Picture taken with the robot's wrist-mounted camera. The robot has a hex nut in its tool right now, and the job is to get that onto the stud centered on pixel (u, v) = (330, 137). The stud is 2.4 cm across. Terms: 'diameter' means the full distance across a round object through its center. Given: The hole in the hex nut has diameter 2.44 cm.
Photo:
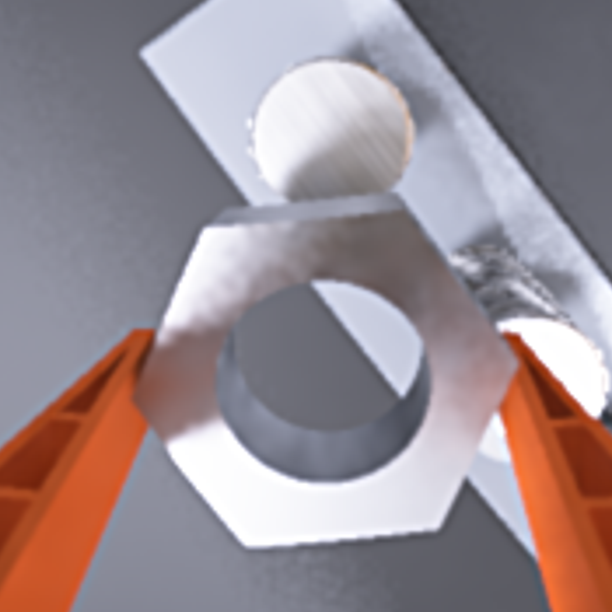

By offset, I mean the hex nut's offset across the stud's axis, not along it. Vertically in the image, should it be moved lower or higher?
Higher

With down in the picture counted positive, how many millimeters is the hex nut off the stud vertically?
26.6 mm
